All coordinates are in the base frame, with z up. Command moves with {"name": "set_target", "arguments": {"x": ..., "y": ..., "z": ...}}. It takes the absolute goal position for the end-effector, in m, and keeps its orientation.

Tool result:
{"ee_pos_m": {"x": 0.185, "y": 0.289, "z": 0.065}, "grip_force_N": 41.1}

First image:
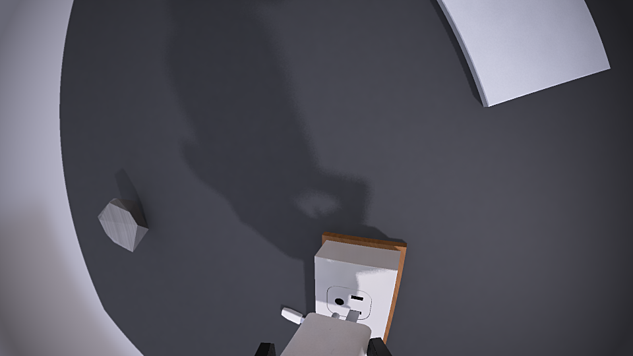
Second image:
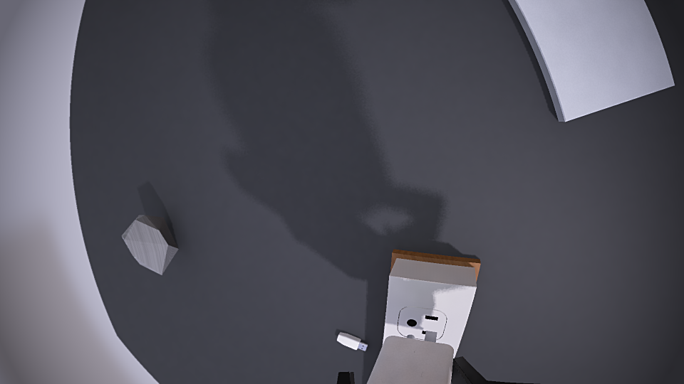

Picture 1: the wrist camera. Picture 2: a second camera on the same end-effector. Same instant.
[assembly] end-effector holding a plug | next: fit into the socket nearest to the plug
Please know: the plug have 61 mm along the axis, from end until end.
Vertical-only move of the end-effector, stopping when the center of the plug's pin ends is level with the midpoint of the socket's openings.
{"name": "set_target", "arguments": {"x": 0.185, "y": 0.289, "z": 0.055}}
